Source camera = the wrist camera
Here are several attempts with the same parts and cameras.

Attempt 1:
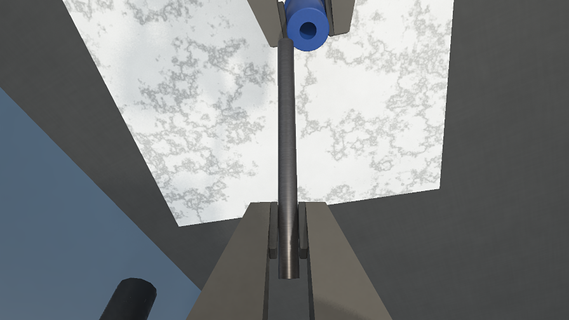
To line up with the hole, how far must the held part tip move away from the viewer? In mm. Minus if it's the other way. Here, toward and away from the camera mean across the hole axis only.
-2.9
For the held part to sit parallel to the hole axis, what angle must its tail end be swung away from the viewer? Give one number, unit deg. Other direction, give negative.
-29
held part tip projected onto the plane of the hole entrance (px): [285, 40]
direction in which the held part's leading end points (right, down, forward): [-0.01, -0.94, 0.33]

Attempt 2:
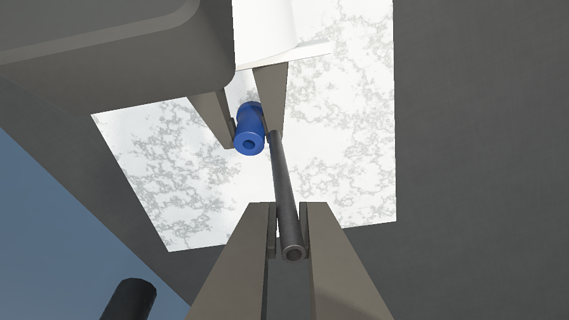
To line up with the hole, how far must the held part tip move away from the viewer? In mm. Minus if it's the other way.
10.1
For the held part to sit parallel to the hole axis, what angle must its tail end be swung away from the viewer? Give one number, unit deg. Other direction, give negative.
17
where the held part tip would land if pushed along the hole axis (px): [274, 132]
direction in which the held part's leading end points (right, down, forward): [-0.09, -0.43, 0.90]

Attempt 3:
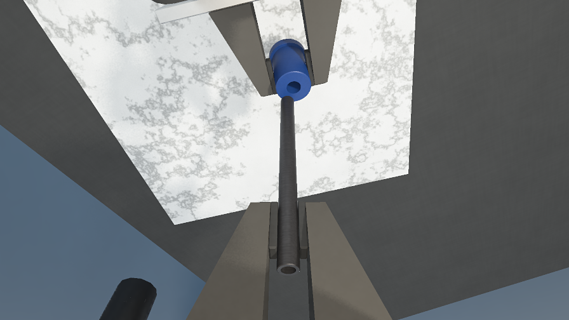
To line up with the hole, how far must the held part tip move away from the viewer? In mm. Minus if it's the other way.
-6.7
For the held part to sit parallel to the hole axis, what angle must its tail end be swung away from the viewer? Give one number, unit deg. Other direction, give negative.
7
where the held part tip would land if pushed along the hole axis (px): [287, 100]
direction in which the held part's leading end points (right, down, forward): [0.00, -0.67, 0.74]

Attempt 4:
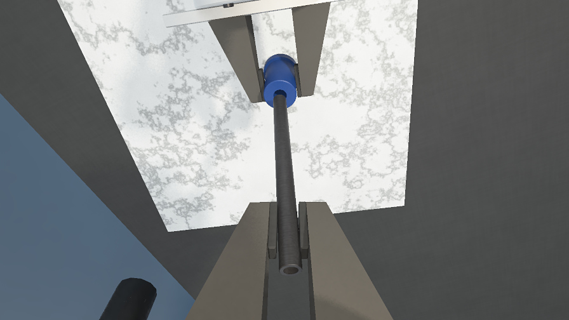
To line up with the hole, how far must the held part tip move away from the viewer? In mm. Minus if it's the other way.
2.3
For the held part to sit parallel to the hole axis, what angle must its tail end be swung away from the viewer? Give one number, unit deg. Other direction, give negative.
-1
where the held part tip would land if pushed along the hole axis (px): [279, 91]
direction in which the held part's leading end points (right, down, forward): [-0.05, -0.68, 0.73]

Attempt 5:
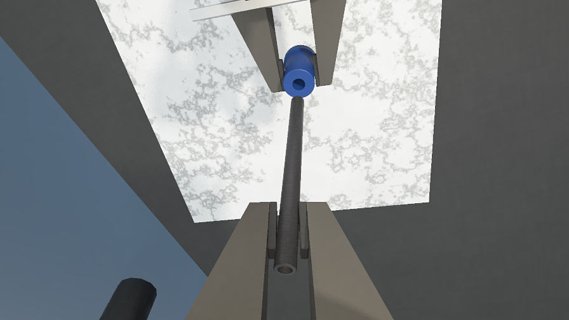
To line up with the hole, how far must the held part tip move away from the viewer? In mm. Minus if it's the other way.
0.0
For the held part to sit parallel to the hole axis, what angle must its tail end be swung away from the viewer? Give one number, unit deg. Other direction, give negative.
0
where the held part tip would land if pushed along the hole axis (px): [298, 84]
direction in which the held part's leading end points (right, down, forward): [0.07, -0.67, 0.74]

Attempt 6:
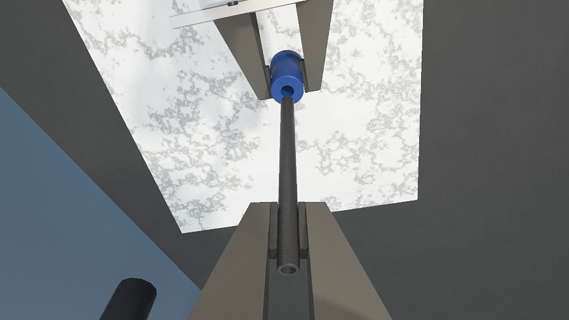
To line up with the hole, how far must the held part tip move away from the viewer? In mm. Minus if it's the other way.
0.0
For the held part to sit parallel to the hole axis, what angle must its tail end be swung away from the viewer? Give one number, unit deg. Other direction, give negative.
0
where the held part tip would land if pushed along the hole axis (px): [287, 91]
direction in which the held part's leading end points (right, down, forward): [0.00, -0.67, 0.74]

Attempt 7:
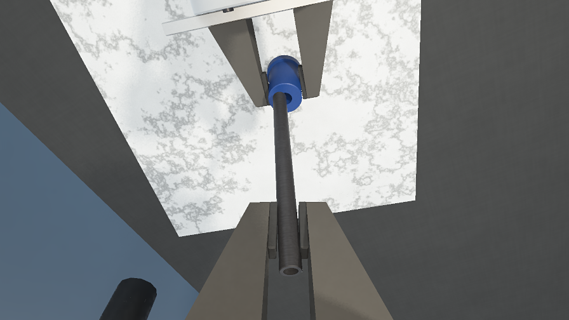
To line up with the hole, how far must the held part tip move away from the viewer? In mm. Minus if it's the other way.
3.3
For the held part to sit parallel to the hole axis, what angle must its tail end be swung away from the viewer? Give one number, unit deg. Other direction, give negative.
-1
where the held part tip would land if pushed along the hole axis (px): [279, 93]
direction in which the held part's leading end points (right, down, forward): [-0.05, -0.70, 0.72]
